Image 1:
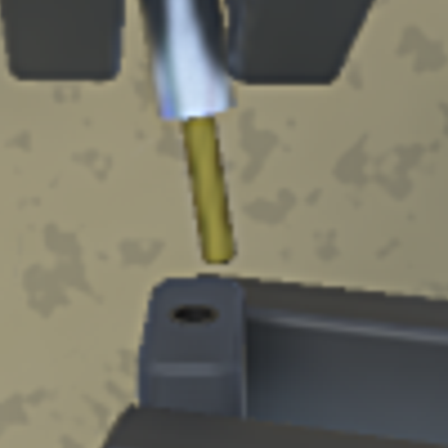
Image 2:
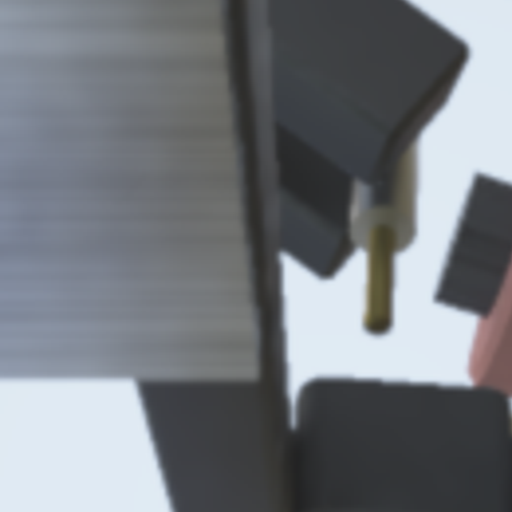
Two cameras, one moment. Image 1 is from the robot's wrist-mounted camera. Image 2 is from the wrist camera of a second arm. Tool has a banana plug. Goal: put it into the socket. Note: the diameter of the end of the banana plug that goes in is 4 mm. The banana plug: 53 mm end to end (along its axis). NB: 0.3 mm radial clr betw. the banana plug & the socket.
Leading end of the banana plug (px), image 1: (220, 261)
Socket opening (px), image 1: (193, 314)
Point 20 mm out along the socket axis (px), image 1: (189, 154)
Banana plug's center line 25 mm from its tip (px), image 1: (186, 49)
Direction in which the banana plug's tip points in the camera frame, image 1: [0.16, 0.98, 0.11]
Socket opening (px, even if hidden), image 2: (406, 400)
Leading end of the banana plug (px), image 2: (377, 329)
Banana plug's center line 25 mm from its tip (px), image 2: (385, 197)
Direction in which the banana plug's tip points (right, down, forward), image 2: [-0.06, 0.83, -0.55]
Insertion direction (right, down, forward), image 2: [0.01, 0.91, -0.42]
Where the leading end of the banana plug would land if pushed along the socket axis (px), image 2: (378, 385)
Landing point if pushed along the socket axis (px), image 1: (221, 329)
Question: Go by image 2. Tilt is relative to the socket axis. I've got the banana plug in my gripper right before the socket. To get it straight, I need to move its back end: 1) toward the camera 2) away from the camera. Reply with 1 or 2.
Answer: 1
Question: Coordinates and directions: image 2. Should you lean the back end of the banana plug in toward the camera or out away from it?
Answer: toward
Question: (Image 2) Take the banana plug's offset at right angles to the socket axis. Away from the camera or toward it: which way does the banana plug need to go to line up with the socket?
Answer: away
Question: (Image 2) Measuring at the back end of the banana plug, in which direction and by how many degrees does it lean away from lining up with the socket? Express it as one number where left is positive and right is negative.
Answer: -4°
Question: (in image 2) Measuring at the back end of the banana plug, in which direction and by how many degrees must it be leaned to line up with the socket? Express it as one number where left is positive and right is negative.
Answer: +4°
